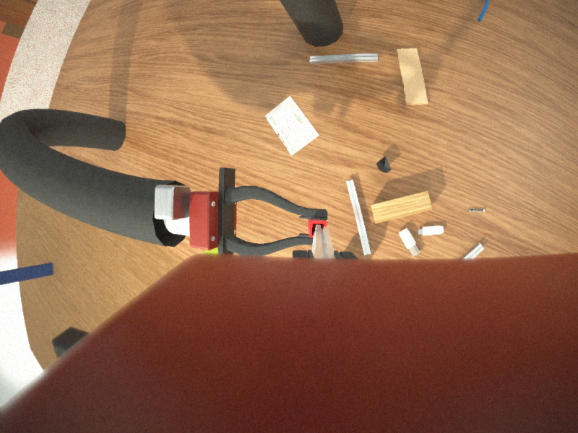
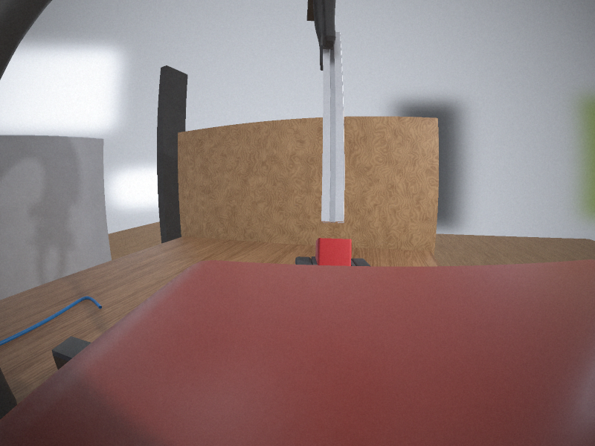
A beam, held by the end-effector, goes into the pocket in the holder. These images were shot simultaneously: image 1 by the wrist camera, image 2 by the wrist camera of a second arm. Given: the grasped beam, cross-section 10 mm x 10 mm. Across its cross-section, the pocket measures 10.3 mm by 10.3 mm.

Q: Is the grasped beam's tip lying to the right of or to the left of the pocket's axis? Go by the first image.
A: Right
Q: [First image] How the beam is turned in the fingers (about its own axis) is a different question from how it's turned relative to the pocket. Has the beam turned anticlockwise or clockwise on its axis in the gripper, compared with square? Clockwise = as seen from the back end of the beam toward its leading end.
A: Clockwise
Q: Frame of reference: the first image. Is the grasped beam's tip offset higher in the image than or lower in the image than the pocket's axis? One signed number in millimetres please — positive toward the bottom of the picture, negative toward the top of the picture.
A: 0.1
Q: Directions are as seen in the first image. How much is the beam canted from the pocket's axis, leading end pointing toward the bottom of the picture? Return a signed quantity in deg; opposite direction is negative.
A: 0
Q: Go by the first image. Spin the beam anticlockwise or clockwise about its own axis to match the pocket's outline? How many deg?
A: Anticlockwise, 12°
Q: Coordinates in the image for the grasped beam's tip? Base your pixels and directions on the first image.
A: (320, 231)
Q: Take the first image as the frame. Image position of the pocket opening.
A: (318, 229)
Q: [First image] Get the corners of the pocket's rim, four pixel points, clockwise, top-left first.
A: (312, 223), (324, 223), (323, 235), (311, 235)
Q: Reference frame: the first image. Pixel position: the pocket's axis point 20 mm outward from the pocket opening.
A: (319, 233)
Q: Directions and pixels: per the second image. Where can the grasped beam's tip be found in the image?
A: (333, 222)
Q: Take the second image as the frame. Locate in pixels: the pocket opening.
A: (333, 240)
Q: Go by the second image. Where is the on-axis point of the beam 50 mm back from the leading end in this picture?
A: (333, 123)
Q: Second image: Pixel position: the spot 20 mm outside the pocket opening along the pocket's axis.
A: (333, 197)
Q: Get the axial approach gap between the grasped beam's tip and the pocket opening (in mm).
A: 8.4 mm
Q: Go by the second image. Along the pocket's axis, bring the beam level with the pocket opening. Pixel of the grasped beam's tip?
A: (332, 240)
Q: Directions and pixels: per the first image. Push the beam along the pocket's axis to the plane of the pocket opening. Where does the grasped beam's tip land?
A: (320, 229)
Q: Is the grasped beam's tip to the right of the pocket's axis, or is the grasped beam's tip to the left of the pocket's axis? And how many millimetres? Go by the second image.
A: Left, 0.2 mm
